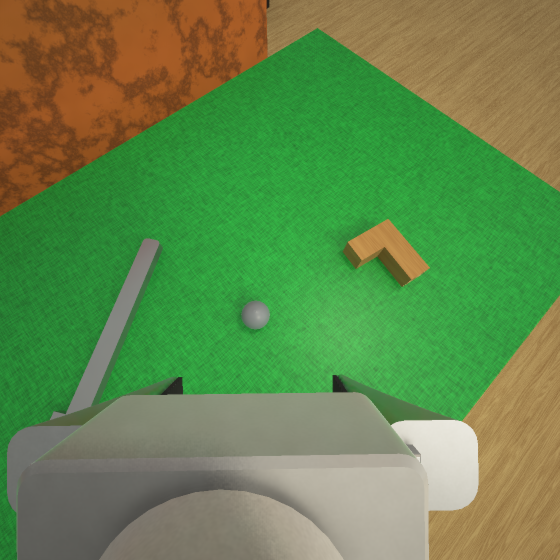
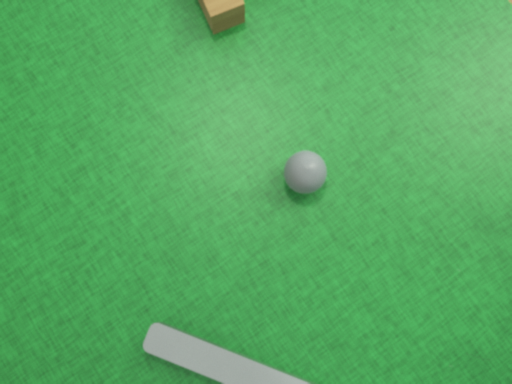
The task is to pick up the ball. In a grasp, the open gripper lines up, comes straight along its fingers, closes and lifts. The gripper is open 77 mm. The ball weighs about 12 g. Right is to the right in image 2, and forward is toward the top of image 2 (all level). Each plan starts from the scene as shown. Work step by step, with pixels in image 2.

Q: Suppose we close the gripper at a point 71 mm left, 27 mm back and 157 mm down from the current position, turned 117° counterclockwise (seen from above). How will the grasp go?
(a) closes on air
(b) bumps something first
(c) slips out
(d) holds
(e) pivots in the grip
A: Open fingertips: [274, 215] and [371, 180]
Their height above the table: 34 mm
Way in: clear.
Between the pads: nothing. They close 7 mm to the side of it.
Answer: a

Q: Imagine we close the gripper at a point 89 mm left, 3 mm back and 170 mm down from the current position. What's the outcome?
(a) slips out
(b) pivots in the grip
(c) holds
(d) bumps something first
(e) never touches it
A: Open fingertips: [291, 219] and [302, 122]
Their height above the table: 20 mm
Way in: clear.
The fingers overlap it by 16 mm from their tips.
Width at the pads: 33 mm
Once gripped, the pads press on it about 10° from head-on.
Weight: about 12 g
Center of mass: [305, 172]
The pads can hold that.
Answer: c
